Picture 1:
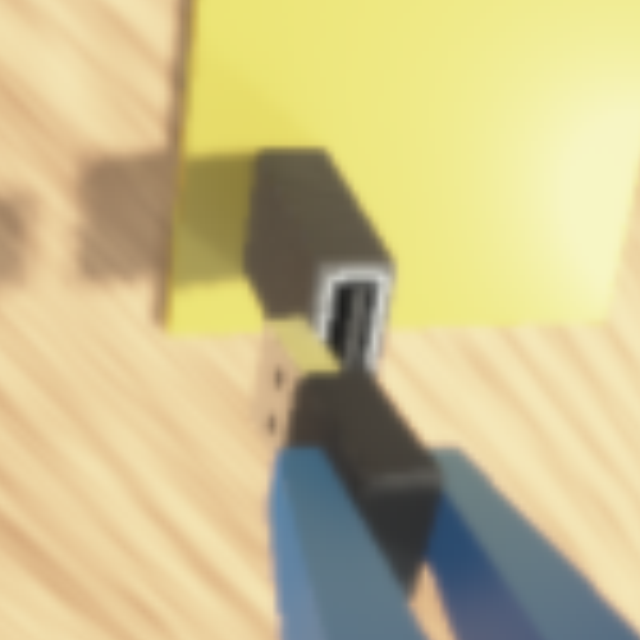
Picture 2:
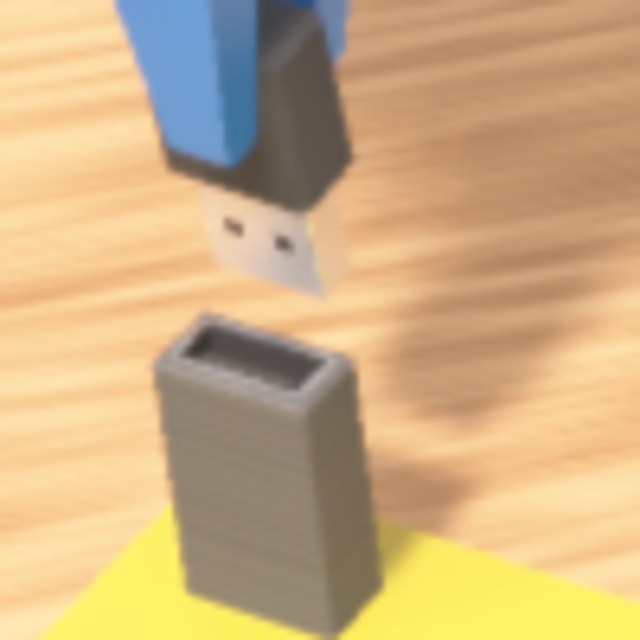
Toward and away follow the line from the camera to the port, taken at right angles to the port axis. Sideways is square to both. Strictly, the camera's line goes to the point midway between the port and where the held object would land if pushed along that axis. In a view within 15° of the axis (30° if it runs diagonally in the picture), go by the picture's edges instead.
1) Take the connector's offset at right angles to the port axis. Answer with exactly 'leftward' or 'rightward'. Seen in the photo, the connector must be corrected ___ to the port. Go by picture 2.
leftward

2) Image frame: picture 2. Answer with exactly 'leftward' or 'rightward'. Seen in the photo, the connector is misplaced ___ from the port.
rightward

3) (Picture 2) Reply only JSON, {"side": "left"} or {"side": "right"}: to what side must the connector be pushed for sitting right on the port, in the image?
{"side": "left"}

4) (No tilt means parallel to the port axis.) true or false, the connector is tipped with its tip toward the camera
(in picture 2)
false

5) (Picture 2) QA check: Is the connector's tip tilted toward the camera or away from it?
The tip is tilted 6° away from the camera.

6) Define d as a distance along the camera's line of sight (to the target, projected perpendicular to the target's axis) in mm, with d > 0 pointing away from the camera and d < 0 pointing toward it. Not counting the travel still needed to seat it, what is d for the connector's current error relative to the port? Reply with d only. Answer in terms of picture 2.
7.9

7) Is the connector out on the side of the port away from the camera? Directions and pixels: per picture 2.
Yes

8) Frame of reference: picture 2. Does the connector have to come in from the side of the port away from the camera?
Yes

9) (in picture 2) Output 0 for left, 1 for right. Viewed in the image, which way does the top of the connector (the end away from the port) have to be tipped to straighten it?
1
